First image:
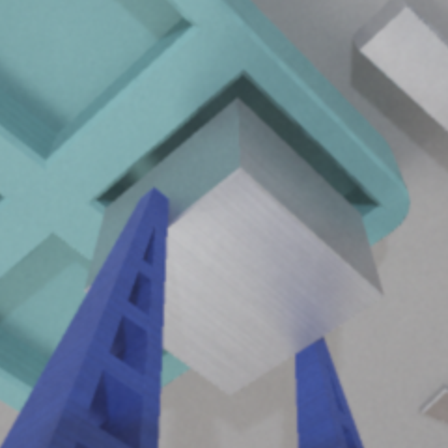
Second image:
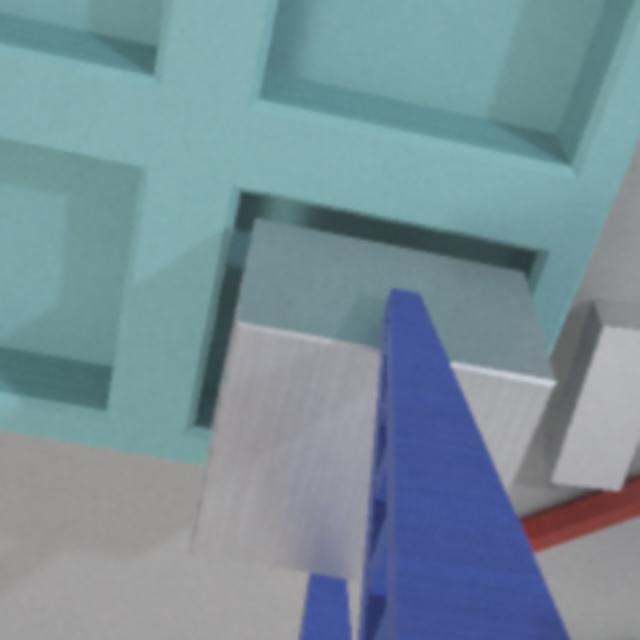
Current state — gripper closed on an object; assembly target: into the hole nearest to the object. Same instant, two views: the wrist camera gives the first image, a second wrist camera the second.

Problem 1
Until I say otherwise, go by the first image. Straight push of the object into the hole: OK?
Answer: Yes. It's lined up and straight, so slide it straight in.
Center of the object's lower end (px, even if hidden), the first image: (233, 210)
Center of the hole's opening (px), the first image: (237, 206)
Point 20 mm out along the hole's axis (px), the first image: (238, 254)
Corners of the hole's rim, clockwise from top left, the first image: (94, 203), (243, 76), (379, 209), (233, 311)
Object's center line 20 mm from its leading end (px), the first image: (234, 260)
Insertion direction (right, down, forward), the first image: [0.00, -0.49, 0.87]
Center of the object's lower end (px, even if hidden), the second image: (359, 352)
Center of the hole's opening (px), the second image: (356, 348)
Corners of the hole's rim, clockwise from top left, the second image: (239, 194), (540, 255), (455, 477), (192, 431)
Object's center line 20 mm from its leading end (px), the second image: (360, 424)
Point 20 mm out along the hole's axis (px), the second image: (357, 417)
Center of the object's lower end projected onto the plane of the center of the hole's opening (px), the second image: (359, 340)
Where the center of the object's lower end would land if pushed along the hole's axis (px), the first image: (233, 201)
